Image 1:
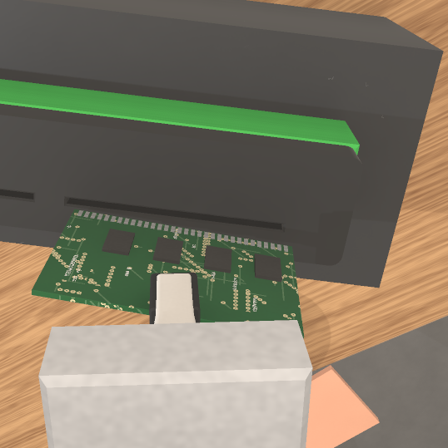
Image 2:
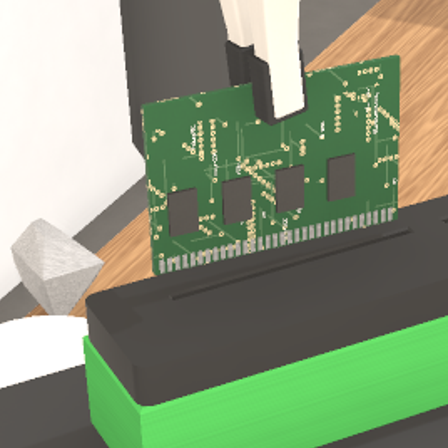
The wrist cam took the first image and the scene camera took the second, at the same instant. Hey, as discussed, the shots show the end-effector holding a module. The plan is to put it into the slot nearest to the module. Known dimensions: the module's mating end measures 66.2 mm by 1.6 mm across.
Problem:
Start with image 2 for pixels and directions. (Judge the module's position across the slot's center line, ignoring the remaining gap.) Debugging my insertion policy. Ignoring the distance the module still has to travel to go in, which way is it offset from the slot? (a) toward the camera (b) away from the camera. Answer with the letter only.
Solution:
b
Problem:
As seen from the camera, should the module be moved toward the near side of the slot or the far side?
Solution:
near
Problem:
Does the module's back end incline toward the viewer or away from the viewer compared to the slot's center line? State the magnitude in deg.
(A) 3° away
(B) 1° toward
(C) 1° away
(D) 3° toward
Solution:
A
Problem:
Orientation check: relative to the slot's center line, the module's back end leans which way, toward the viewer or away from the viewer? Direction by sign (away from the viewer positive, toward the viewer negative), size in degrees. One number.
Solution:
3
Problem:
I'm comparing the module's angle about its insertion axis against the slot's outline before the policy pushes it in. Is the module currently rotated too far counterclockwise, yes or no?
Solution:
No.
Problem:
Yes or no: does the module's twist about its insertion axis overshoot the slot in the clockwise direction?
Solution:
Yes
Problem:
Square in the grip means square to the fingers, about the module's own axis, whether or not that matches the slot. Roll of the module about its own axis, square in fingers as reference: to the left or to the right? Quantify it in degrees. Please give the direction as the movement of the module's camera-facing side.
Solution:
9° left
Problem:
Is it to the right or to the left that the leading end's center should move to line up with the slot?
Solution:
right
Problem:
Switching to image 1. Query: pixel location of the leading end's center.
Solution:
(182, 229)
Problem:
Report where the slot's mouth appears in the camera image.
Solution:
(174, 214)
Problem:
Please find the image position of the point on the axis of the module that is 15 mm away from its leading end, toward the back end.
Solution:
(178, 254)
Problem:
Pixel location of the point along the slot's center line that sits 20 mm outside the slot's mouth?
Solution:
(169, 244)
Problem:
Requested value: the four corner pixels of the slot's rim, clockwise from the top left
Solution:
(69, 198), (280, 224), (279, 230), (68, 204)
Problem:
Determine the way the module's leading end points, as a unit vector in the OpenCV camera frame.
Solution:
[0.08, -0.44, 0.89]
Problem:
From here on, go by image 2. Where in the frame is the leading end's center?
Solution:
(278, 246)
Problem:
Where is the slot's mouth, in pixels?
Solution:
(294, 262)
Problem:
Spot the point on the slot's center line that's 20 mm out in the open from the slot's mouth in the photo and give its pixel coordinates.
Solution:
(292, 191)
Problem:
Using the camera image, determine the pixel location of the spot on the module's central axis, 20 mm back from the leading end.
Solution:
(276, 172)
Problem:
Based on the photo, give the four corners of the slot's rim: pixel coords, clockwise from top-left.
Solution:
(173, 294), (404, 228), (408, 232), (177, 297)
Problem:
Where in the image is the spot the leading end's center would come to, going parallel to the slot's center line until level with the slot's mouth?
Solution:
(278, 260)
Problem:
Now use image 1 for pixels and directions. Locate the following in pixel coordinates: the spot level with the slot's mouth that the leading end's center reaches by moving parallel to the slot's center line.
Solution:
(183, 223)
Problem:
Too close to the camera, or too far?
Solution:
Too far.
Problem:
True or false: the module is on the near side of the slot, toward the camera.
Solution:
False
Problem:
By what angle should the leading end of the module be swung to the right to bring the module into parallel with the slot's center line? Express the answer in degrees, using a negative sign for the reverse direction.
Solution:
-1
